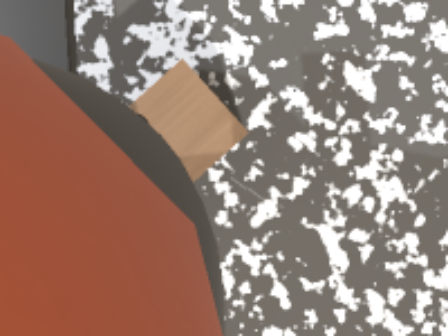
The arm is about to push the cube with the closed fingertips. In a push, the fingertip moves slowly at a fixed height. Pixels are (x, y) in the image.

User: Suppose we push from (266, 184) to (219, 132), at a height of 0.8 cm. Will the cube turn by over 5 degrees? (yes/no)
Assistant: yes
